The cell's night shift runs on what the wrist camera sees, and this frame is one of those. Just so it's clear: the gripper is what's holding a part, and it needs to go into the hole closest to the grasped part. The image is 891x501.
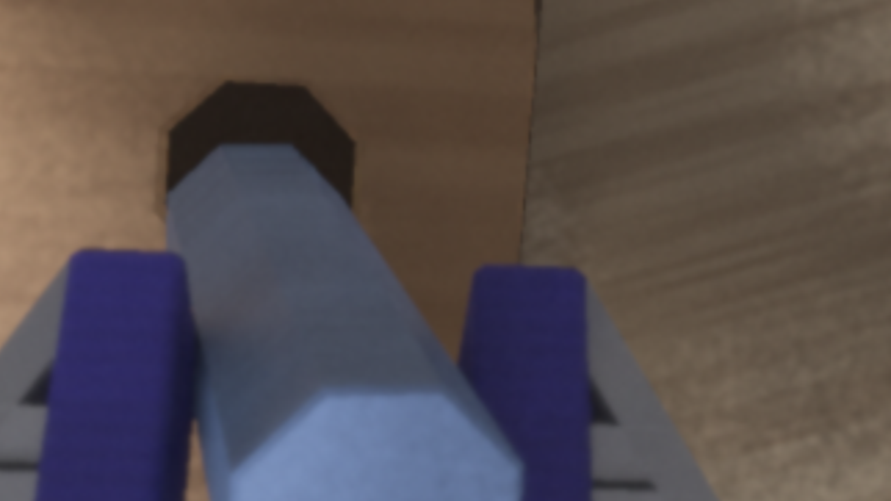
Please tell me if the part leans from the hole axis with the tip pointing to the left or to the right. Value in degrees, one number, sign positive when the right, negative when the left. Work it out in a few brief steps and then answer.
Tip at (252, 228)
50 mm back along its center line: (333, 422)
If it were straight, that would be at (191, 454)
The difference has a component of 141.7 px to the right
At about 16.67 px/mm, that's 141.7 / 16.67 = 8.5 mm
Its back end leans asin(8.5 / 50) = 10° that way, so its tip points to the left
So: -10
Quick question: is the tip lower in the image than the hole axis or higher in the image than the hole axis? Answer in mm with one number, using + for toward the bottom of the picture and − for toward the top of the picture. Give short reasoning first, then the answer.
Tip at (252, 228), hole at (259, 176)
Gap along the axis ≈ 7.6 mm
Pushed straight in, it lands at (258, 207)
Its miss has a component of 30.1 px toward the bottom of the picture
Scale that way ≈ 10.45 px/mm
Offset = 30.1 / 10.45 = 2.9 mm
So: 2.9
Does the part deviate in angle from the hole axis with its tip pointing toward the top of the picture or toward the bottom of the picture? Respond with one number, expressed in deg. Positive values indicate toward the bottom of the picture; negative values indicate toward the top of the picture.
2
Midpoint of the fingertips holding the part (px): (329, 314)
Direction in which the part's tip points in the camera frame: [-0.23, -0.13, 0.96]
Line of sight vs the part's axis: 15°
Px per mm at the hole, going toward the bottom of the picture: 10.5
